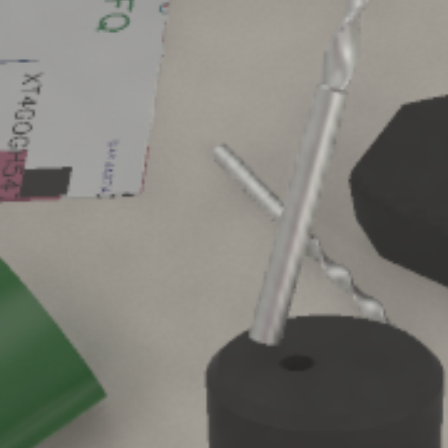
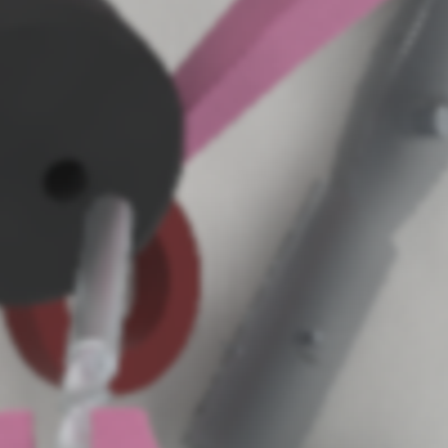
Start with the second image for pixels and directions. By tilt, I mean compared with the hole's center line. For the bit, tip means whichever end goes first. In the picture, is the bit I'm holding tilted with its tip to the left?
No

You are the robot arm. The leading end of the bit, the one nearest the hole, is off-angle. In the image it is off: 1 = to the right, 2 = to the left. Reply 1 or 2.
1

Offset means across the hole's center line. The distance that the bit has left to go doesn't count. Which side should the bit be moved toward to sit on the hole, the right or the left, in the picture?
left

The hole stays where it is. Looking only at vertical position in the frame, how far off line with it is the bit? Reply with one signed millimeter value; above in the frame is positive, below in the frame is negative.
-1.9 mm
